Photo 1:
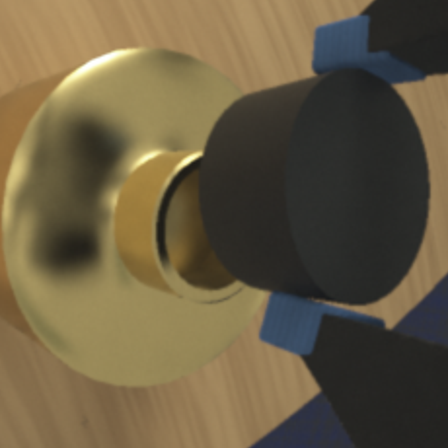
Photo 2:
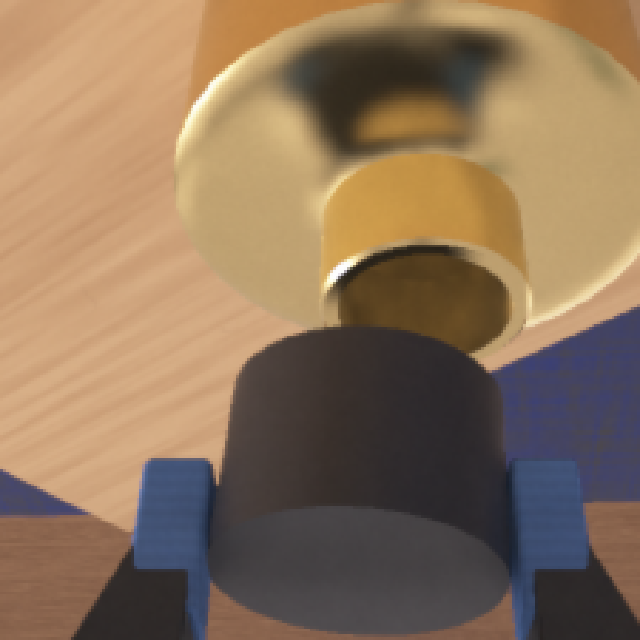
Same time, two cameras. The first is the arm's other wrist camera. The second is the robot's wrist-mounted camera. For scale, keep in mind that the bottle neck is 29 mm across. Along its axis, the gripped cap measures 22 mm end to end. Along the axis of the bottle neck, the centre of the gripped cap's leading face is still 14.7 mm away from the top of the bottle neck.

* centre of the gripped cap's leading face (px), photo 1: (275, 190)
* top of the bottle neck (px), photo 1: (216, 227)
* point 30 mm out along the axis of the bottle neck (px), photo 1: (325, 243)
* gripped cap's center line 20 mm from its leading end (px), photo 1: (356, 186)
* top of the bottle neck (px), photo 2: (425, 311)
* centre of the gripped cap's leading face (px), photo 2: (368, 402)
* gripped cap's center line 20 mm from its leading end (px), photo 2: (358, 558)
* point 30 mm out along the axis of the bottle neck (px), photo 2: (434, 519)
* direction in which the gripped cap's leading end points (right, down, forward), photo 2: [0.06, -0.71, 0.70]
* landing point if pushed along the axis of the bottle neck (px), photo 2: (368, 309)
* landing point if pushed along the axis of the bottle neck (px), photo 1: (226, 187)

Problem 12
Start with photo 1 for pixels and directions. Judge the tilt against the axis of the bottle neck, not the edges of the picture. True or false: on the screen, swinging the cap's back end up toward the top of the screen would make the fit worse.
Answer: True

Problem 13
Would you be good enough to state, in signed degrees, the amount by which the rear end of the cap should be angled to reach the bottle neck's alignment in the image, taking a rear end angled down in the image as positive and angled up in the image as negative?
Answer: +3°

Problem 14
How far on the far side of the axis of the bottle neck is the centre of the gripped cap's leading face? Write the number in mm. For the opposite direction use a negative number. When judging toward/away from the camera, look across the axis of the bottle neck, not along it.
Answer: 2

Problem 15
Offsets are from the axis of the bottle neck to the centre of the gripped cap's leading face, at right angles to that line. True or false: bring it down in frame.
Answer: True

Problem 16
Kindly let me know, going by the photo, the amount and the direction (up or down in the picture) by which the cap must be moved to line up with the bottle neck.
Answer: Down, 8 mm

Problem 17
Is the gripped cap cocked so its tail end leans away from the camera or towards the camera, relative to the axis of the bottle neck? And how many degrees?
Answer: towards, 1°
